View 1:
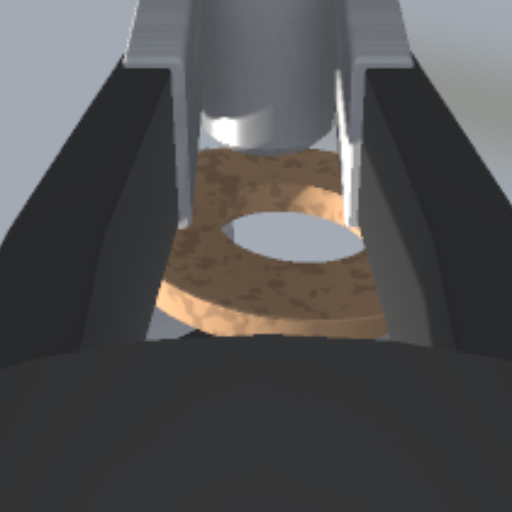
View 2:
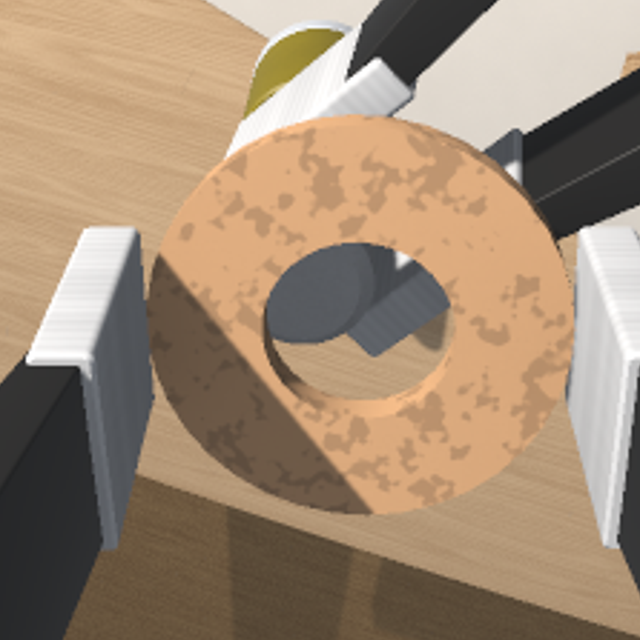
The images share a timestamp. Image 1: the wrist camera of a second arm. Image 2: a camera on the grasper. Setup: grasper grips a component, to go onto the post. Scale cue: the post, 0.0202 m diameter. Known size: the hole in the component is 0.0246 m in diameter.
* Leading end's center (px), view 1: [295, 220]
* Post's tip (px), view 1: [268, 133]
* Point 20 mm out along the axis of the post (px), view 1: [268, 244]
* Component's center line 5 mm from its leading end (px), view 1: [292, 248]
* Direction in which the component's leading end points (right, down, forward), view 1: [0.09, -0.94, -0.32]
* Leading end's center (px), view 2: [360, 316]
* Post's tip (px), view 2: [301, 288]
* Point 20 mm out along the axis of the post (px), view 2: [295, 360]
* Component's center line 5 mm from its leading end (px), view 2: [358, 332]
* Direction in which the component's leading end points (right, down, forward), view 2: [0.04, -0.42, 0.91]
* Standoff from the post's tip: 11.5 mm
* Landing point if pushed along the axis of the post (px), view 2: [360, 277]
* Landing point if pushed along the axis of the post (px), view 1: [296, 153]
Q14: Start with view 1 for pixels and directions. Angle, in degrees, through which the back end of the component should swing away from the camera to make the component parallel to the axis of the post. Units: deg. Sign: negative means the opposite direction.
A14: 0.1
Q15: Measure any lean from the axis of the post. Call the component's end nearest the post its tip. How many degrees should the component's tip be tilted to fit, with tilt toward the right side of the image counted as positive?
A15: -5.2°
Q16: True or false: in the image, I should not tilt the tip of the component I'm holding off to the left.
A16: False
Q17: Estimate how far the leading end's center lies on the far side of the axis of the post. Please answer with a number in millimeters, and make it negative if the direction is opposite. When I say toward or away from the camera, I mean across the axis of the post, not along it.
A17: -7.1
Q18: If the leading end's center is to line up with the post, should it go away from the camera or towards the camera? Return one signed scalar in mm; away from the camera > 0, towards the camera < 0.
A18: 7.1
